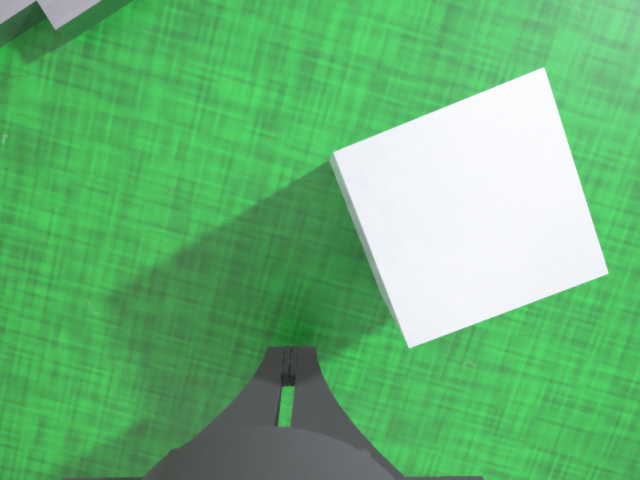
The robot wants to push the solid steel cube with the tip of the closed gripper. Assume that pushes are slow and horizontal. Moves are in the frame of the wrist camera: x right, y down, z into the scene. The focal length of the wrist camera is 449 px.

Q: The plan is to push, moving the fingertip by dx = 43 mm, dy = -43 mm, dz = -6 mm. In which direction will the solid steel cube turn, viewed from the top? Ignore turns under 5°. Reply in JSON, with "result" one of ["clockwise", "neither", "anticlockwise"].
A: {"result": "anticlockwise"}
